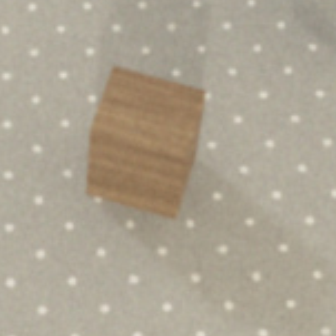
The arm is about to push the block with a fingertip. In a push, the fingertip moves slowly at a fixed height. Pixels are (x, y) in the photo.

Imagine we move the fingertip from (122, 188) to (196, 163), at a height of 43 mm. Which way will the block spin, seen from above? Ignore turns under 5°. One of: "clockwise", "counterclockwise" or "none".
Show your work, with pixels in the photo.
In the photo, it goes mostly right.
The center of mass is at (145, 143). Projected to the push's height, it's at (147, 121).
The push's line passes below the center of mass.
Pushing right, below the center of mass, turns it counterclockwise.
Answer: counterclockwise
